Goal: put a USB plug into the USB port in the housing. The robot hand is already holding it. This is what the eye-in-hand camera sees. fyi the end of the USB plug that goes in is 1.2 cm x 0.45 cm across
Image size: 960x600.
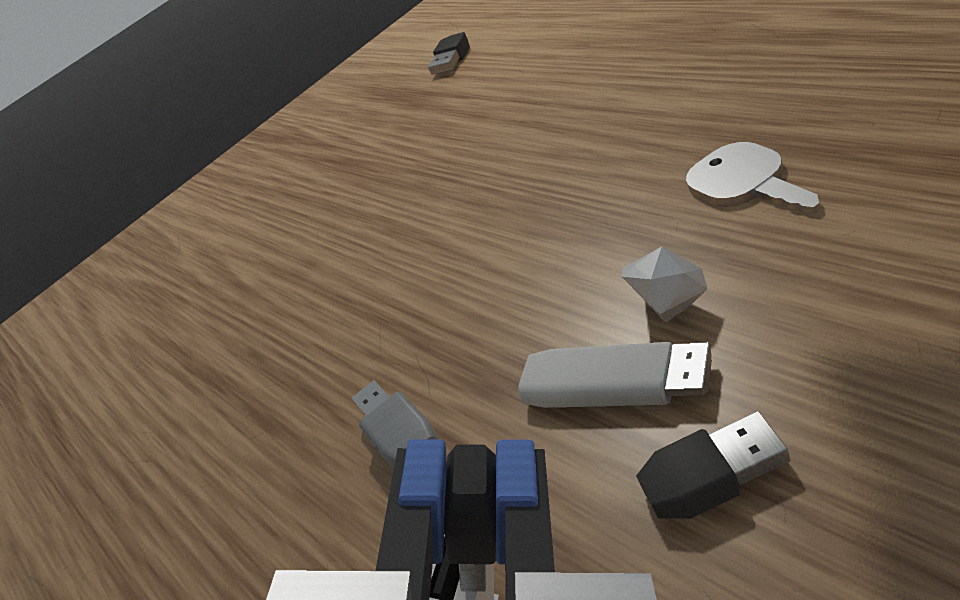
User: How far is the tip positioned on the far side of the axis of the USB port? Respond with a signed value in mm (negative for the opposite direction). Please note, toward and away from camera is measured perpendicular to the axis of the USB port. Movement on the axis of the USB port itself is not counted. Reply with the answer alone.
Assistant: 0
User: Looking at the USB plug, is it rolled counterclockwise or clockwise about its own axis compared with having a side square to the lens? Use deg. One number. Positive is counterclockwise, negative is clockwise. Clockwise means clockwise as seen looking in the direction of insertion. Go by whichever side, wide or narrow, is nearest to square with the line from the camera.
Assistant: -3
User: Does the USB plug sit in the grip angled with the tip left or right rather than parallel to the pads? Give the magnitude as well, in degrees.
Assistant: 0°
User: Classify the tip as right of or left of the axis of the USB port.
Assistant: right
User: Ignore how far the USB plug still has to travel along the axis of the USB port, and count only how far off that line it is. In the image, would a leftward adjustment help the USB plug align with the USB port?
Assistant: Yes
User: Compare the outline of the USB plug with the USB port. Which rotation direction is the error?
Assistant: Counterclockwise
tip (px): x=473, y=560
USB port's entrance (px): x=448, y=567
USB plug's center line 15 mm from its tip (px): x=472, y=517
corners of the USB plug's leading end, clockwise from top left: x=462, y=530, x=486, y=530, x=485, y=592, x=460, y=592
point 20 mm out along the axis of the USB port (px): x=443, y=510
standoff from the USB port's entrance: 2 mm
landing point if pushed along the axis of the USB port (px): x=474, y=564
